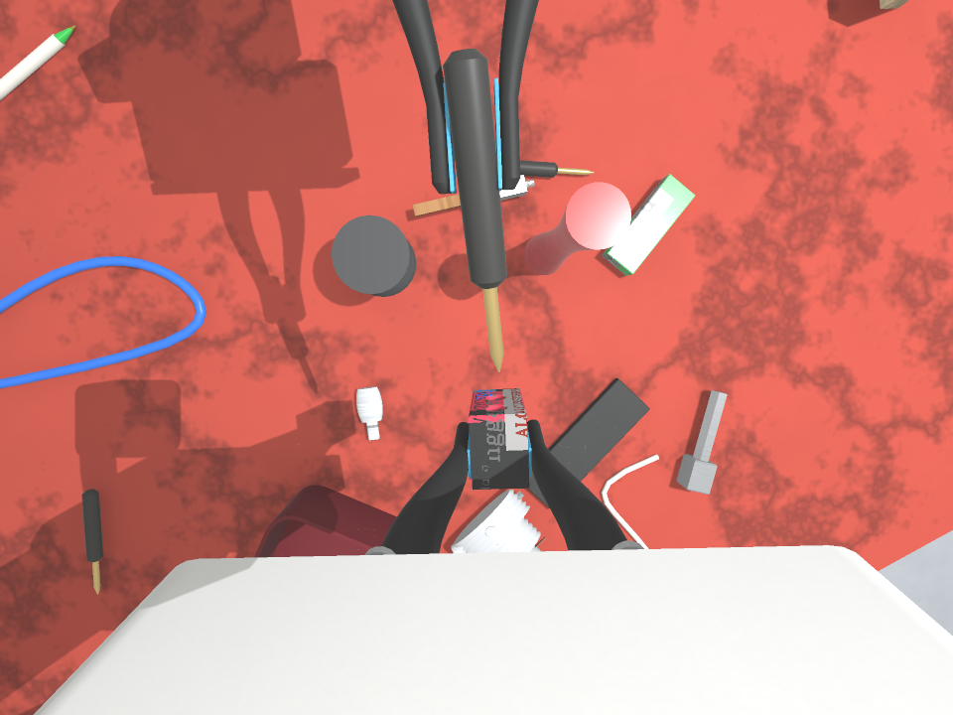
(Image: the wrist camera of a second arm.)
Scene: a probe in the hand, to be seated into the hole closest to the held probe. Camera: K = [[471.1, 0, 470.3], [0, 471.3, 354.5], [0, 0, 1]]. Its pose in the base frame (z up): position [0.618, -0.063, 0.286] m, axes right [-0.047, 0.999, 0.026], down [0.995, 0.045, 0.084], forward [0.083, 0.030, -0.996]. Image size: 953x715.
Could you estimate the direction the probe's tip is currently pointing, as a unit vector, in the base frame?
[0.92, 0.18, -0.36]
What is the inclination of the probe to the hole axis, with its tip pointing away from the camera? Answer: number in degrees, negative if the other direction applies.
17
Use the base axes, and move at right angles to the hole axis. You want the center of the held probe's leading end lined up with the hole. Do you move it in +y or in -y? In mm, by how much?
-y, 1.3 mm
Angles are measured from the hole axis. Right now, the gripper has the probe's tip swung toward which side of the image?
Right
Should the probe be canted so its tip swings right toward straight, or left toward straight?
Left
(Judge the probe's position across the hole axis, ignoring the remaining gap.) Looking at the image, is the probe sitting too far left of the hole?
No
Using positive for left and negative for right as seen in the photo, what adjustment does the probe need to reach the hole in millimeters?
+1.2 mm
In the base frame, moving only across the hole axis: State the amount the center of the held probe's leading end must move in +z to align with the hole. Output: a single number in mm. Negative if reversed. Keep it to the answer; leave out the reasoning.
1.2
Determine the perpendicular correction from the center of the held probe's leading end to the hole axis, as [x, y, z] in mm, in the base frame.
[0.2, -1.3, 1.2]
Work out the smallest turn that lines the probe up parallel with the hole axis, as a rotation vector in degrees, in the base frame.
[1, -17, -5]
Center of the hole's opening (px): (496, 407)
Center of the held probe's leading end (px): (499, 371)
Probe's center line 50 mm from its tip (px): (477, 177)
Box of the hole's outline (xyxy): [485, 404, 507, 410]
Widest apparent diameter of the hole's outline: 22 px
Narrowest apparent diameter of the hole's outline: 6 px
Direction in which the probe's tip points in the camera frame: [0.12, 0.89, 0.44]
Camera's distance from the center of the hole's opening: 12.9 cm
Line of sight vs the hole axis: 75 degrees
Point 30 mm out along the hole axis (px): (491, 296)
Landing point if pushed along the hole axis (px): (500, 406)
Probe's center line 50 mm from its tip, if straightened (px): (490, 179)
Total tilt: 18 degrees
